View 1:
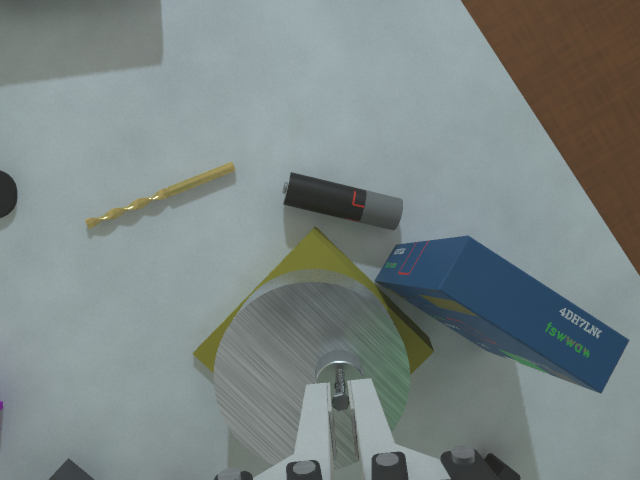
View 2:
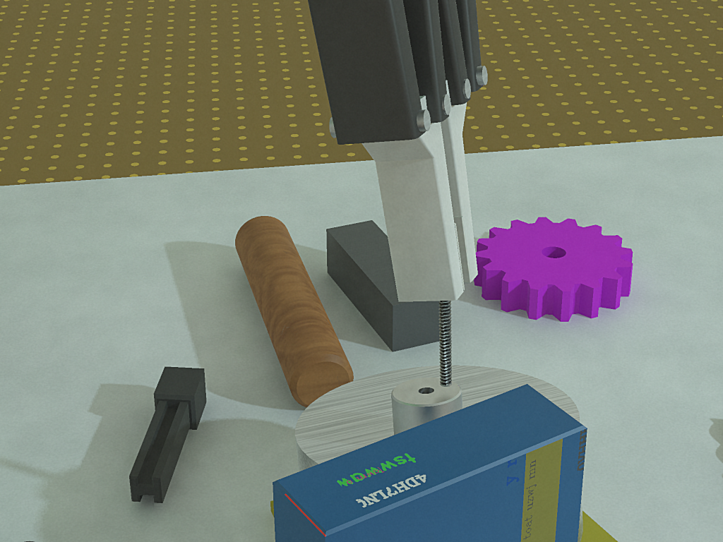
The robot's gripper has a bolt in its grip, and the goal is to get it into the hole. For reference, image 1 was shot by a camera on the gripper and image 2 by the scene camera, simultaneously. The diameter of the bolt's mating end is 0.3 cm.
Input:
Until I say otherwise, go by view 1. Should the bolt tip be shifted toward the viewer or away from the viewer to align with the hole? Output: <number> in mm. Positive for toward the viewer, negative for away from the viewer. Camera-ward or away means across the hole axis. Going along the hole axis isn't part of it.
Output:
-5.2
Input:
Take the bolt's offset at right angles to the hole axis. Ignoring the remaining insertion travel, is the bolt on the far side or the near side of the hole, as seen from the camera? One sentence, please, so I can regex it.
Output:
It is on the near side.
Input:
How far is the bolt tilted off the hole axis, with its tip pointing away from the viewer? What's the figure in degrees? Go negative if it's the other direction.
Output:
2
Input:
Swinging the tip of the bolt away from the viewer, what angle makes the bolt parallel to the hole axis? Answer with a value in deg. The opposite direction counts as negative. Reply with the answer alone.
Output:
-2
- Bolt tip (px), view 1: (340, 372)
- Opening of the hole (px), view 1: (340, 385)
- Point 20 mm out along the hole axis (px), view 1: (342, 410)
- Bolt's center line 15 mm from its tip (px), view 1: (340, 388)
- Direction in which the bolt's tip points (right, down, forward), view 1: [0.03, -0.06, 1.00]
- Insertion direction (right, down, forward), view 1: [0.00, -0.10, 1.00]
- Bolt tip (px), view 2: (445, 384)
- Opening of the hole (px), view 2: (426, 390)
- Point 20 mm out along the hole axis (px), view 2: (421, 312)
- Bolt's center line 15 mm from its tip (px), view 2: (445, 325)
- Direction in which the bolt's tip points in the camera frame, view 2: [0.03, 0.95, 0.31]
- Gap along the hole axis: 2.1 mm
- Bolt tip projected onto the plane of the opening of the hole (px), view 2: (446, 392)
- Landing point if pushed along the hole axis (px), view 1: (339, 370)
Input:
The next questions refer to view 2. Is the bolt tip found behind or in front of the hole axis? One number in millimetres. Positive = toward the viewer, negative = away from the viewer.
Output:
2.1
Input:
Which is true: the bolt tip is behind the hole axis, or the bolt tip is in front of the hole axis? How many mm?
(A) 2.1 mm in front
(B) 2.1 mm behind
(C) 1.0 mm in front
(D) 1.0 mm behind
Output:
A
